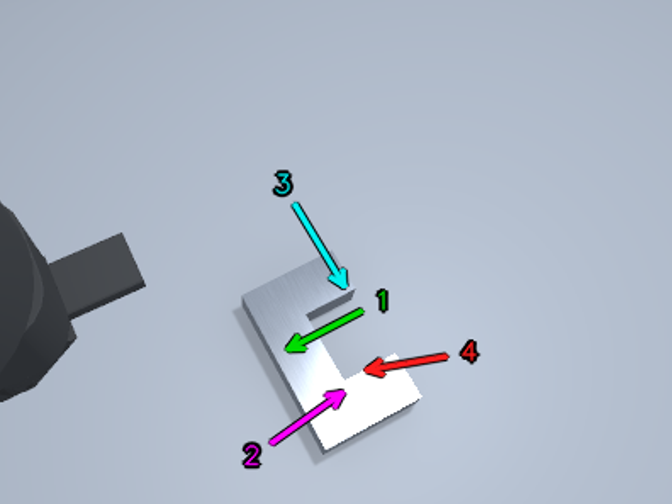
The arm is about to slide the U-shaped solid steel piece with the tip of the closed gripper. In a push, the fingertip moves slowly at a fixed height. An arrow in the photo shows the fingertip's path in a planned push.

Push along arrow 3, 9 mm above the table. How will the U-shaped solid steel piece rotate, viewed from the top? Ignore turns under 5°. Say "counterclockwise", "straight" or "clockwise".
clockwise
